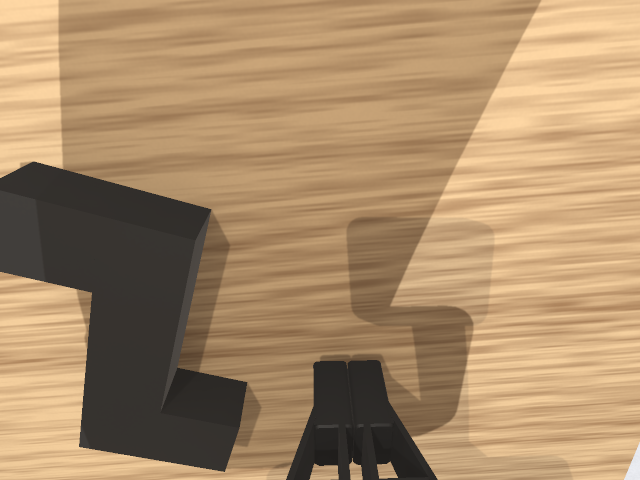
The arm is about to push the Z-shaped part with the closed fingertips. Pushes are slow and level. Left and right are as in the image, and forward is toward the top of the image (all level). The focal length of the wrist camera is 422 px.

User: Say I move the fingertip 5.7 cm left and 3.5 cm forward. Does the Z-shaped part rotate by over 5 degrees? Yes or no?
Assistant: Yes
